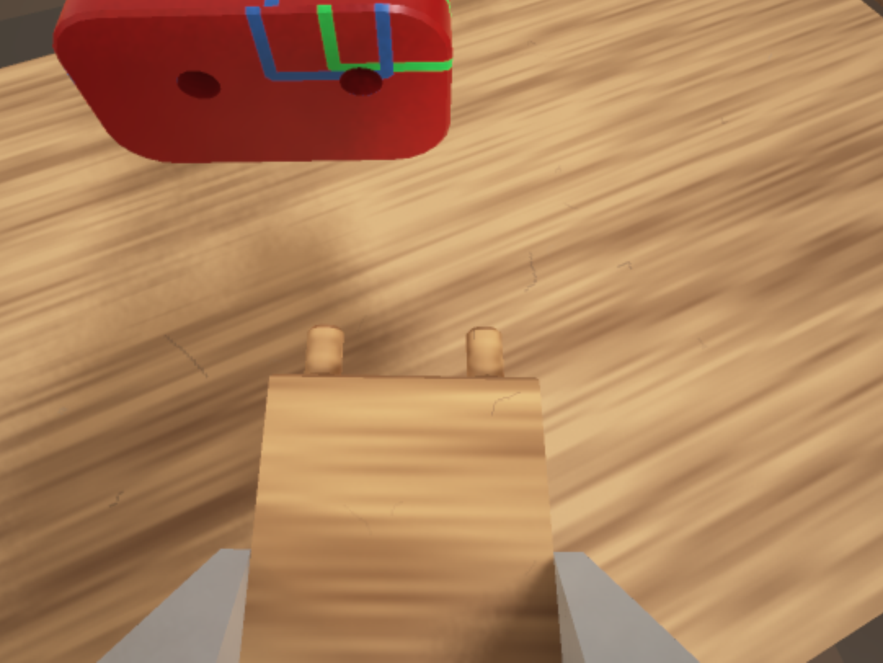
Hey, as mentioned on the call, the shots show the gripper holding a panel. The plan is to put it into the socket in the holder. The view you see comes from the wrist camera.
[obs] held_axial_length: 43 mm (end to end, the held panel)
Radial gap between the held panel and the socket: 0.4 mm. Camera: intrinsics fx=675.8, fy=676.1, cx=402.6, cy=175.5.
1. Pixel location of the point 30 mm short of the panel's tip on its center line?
[401, 599]
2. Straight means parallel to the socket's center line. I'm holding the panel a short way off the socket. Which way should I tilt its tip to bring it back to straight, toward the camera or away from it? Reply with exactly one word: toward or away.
away
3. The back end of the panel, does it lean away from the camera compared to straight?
Yes
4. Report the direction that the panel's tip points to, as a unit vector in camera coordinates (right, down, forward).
[0.01, -0.88, 0.48]
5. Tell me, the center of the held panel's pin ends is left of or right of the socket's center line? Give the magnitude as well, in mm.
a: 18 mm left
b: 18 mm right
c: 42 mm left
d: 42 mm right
b
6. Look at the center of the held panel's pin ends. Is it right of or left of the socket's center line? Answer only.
right
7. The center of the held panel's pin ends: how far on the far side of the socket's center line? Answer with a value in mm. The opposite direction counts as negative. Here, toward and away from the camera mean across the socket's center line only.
18
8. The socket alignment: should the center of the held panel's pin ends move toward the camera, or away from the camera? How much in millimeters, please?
toward, 18 mm
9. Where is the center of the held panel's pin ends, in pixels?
[404, 328]
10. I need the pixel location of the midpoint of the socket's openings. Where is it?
[279, 83]
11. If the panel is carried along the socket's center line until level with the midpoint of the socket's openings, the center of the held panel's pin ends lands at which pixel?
[405, 171]
